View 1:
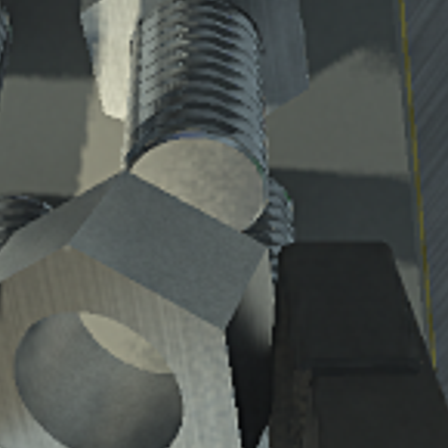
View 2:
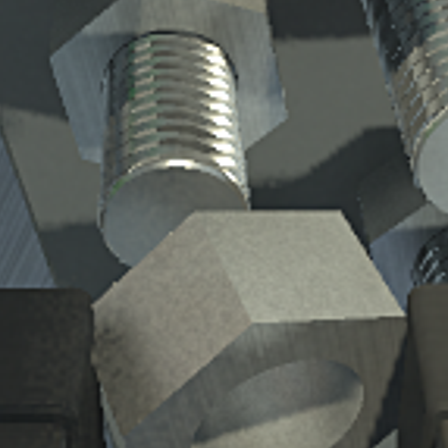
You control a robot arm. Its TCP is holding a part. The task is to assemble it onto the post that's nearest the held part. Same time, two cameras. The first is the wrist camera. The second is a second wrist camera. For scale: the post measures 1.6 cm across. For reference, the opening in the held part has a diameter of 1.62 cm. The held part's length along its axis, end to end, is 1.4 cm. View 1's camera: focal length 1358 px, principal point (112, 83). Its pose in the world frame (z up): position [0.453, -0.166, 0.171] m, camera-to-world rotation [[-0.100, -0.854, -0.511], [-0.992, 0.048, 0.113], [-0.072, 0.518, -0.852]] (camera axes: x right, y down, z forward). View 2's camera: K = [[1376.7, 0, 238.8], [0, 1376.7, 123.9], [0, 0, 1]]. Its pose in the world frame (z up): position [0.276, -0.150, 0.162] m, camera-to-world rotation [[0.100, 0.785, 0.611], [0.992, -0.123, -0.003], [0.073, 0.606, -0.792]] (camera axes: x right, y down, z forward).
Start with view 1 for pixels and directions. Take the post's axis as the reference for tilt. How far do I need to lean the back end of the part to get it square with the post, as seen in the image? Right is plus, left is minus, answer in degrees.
18°

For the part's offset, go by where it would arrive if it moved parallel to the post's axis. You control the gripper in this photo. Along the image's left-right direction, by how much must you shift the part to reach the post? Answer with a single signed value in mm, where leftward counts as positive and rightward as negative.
-4 mm

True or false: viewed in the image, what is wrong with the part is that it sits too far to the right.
False

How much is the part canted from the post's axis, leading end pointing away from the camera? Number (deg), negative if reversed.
+8

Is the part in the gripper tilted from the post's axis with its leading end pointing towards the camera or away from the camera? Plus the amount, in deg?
Away, 8 degrees

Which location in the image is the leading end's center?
(149, 303)

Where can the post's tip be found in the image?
(194, 193)

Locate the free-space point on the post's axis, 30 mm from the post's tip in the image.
(191, 416)

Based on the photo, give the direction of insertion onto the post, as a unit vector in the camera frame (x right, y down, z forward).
[0.06, -0.58, 0.81]

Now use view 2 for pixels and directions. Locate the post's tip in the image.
(175, 223)

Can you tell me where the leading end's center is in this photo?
(222, 311)

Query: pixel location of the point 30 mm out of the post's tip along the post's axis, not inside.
(182, 439)

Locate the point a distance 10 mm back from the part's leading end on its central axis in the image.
(263, 392)

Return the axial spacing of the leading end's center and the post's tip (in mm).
15 mm

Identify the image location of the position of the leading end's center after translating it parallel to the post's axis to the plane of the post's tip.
(215, 212)

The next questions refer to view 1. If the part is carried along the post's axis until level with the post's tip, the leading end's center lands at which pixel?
(154, 200)
